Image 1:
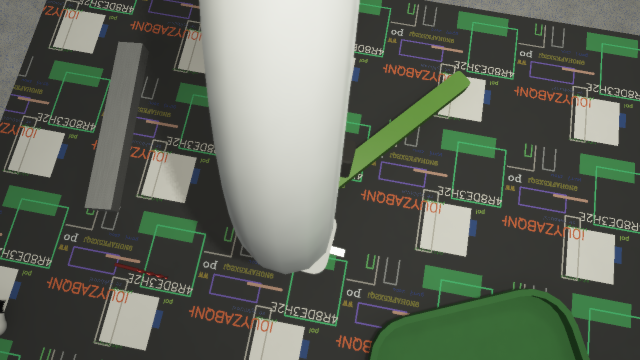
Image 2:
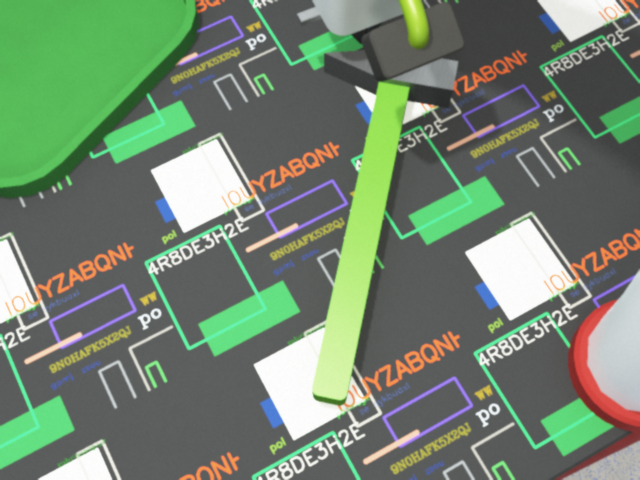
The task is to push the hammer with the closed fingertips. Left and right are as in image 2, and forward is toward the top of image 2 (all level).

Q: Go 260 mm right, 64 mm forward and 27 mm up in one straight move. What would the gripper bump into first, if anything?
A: Nothing
